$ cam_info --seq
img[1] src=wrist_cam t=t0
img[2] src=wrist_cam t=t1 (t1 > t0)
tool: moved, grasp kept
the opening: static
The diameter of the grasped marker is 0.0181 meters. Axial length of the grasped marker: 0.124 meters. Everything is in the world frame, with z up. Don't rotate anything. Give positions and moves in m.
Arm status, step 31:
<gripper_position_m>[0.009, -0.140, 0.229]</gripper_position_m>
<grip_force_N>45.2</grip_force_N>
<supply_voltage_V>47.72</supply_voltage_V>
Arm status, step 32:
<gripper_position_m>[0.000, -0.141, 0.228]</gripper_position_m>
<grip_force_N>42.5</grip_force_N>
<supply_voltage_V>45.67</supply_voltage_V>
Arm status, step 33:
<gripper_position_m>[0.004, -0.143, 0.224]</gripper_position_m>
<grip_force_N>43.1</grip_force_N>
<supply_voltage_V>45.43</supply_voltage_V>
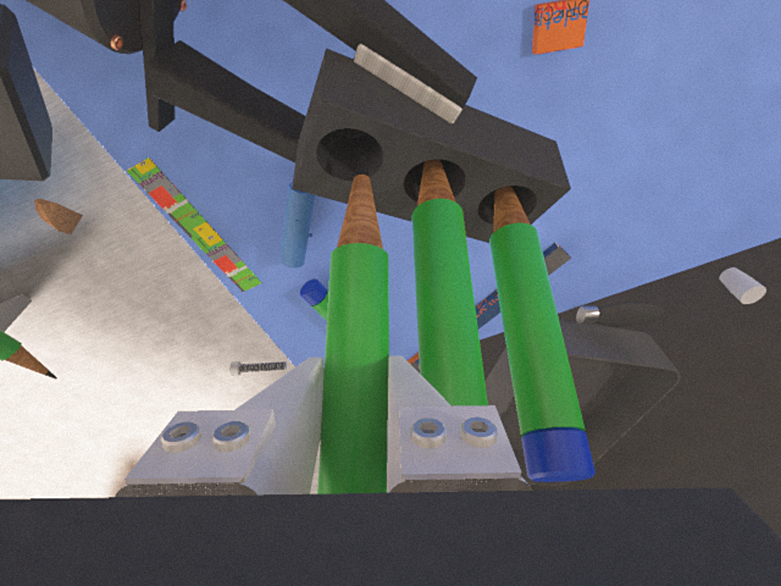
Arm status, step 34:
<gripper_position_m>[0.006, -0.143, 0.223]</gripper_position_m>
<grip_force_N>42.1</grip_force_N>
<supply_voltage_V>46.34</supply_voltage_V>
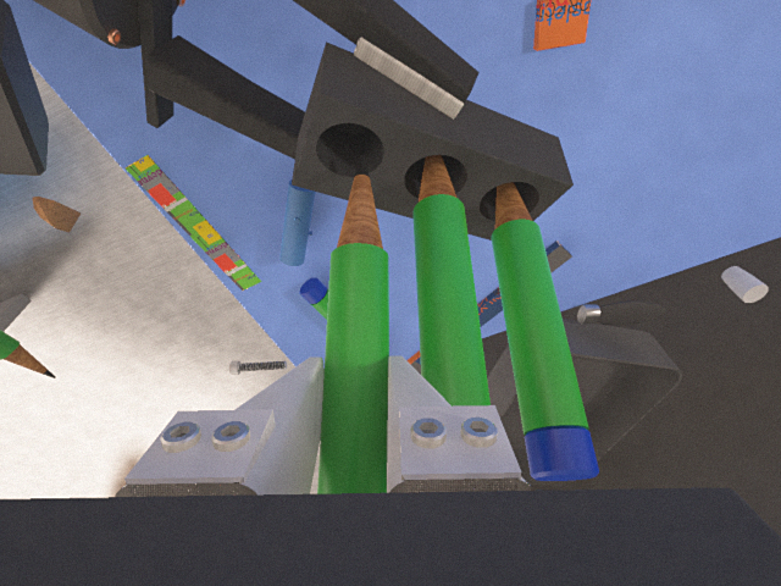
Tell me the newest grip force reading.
42.1 N

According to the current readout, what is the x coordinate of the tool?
0.006 m

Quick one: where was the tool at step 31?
[0.009, -0.140, 0.229]

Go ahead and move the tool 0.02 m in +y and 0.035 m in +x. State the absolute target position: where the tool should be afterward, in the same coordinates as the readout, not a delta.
[0.041, -0.123, 0.223]
